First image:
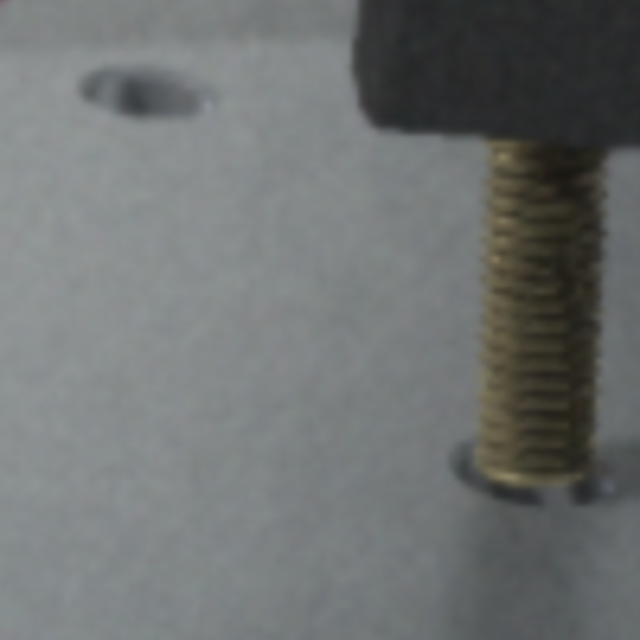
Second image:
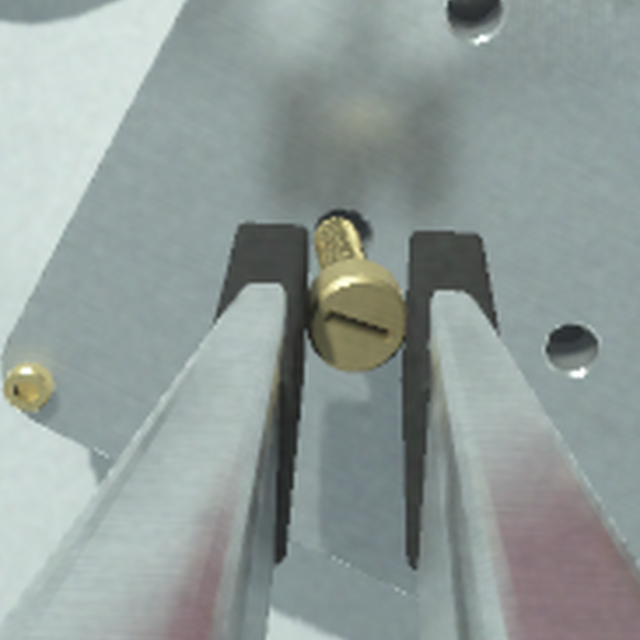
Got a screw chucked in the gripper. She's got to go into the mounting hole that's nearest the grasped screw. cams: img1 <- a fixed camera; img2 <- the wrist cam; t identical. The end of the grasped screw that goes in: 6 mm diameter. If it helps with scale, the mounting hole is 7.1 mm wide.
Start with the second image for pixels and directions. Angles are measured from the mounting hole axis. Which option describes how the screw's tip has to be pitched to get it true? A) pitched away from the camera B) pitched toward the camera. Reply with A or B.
B
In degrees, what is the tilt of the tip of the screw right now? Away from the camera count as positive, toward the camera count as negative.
+6°
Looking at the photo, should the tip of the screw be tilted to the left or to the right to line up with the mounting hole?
To the right.
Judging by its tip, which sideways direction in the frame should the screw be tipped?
Right
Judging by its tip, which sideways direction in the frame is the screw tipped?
Left
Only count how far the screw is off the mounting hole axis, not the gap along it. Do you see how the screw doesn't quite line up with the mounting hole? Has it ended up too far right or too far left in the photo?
It's ended up too far left.
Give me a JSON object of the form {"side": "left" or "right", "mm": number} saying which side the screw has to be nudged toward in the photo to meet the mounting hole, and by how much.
{"side": "right", "mm": 0.9}
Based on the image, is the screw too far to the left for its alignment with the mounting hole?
Yes
